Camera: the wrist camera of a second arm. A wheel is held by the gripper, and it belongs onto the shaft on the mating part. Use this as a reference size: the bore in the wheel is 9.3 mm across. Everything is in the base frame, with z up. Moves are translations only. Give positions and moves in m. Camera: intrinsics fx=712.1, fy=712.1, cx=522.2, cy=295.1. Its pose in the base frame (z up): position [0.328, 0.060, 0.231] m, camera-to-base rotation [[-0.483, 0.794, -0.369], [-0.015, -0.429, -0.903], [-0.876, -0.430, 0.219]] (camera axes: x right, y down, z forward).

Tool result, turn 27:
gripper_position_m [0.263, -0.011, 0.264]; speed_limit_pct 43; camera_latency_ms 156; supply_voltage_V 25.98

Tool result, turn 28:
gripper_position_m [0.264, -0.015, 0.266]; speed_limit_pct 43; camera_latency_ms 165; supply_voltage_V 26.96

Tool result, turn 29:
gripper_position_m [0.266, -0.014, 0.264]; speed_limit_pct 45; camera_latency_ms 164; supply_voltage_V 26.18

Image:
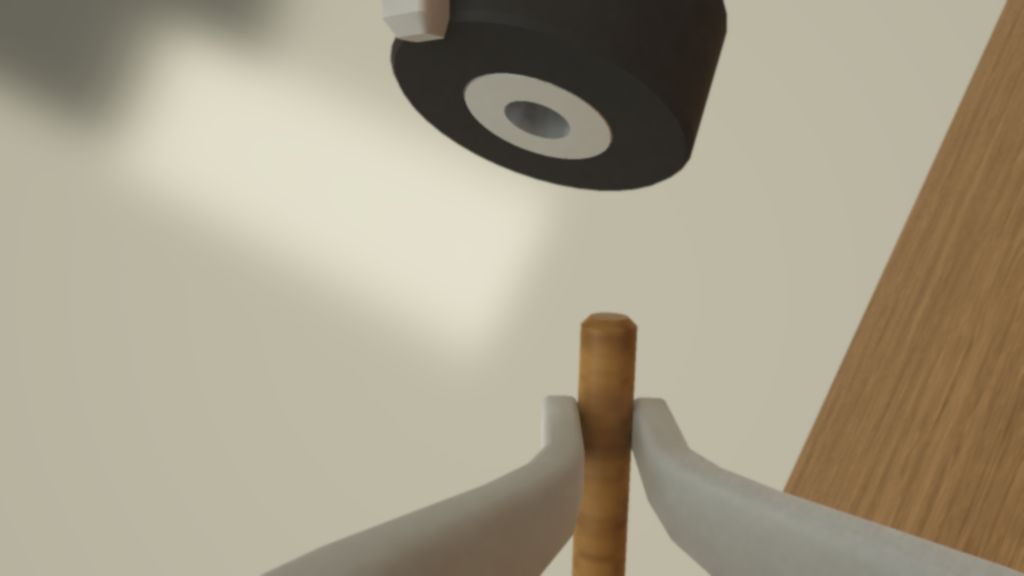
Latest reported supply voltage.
26.18 V
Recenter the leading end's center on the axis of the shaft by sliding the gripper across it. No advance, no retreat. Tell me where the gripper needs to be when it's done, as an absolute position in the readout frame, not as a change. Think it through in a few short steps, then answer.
Now at [0.266, -0.014, 0.264]
Move by [-0.001, 0.006, -0.011]
x: 0.266 - 0.001 = 0.265
y: -0.014 + 0.006 = -0.008
z: 0.264 - 0.011 = 0.253
So: [0.265, -0.008, 0.253]
